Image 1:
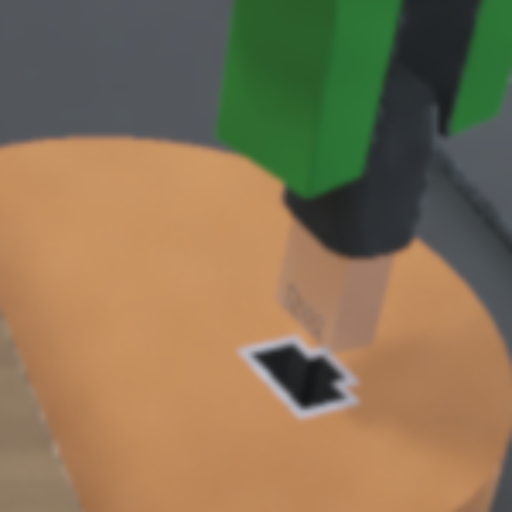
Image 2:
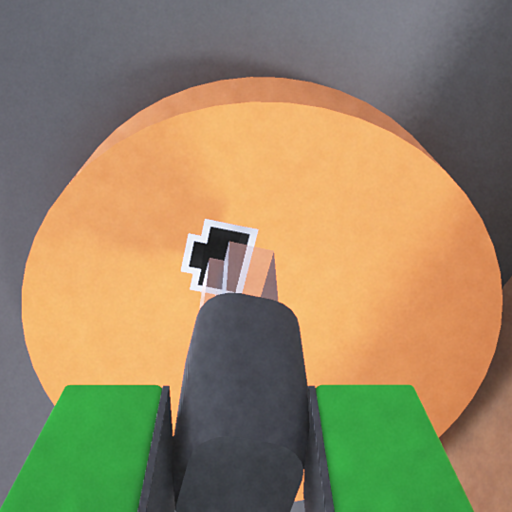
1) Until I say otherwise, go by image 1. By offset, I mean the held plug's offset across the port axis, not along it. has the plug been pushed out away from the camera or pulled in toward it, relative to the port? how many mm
pulled in toward the camera, 5.2 mm

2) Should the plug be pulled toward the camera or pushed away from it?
pushed

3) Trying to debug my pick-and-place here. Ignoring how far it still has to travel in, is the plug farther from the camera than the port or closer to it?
Closer

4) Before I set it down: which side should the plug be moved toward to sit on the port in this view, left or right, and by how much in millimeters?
Left, 1.4 millimeters

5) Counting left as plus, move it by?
1.4 mm

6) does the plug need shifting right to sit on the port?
no
